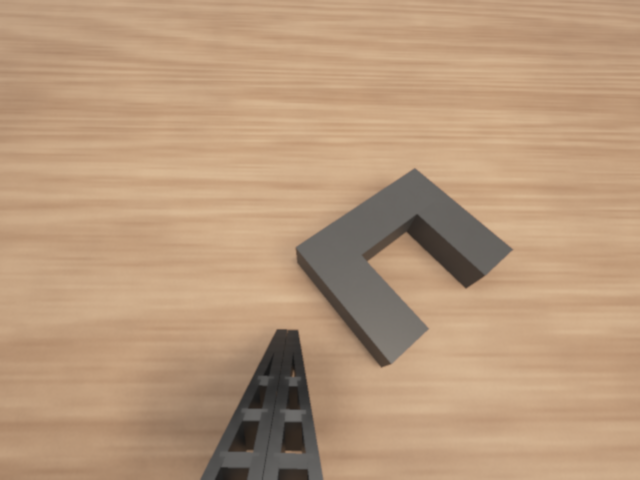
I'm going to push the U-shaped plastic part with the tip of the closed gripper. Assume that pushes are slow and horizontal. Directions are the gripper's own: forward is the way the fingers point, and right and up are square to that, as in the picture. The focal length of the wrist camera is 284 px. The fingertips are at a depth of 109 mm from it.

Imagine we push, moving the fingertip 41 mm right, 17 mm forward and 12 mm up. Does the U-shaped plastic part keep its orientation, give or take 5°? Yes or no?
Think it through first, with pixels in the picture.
The push goes from (287, 335) to (387, 286).
In the picture, it goes mostly right.
The center of mass is at (393, 249).
The push's line passes below the center of mass.
Pushing right, below the center of mass, turns it counterclockwise.
Answer: No

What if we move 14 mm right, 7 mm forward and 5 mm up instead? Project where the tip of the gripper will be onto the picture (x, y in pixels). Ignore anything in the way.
(323, 314)

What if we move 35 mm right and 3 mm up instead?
(377, 331)
